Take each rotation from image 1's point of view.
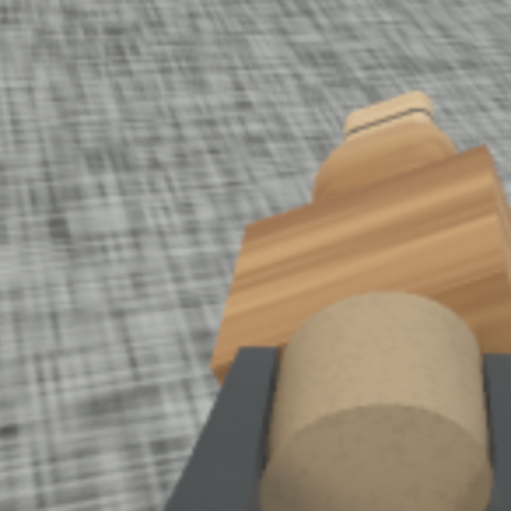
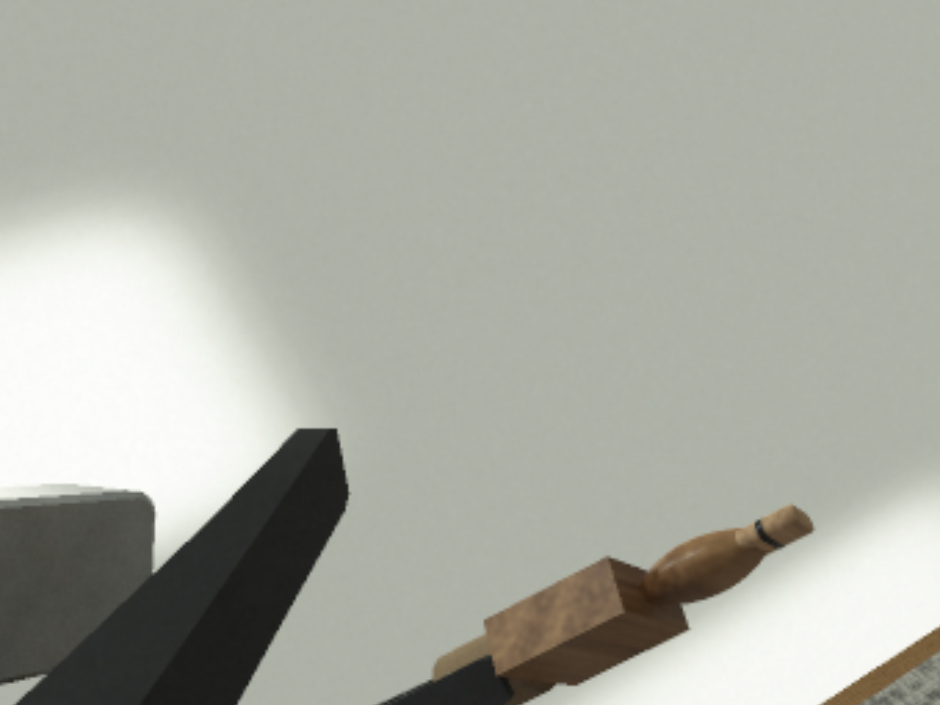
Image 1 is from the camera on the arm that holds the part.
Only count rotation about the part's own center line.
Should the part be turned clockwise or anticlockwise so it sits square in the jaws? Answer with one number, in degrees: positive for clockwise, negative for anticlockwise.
23.1

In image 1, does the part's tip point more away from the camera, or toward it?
Away
